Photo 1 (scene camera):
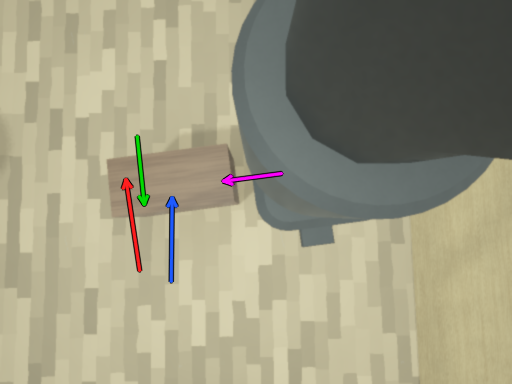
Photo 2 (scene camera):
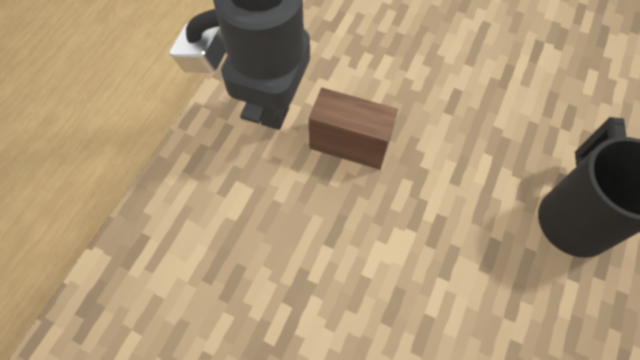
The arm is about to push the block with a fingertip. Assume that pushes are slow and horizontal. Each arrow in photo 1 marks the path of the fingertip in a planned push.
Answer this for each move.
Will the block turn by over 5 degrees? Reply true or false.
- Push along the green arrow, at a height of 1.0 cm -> true
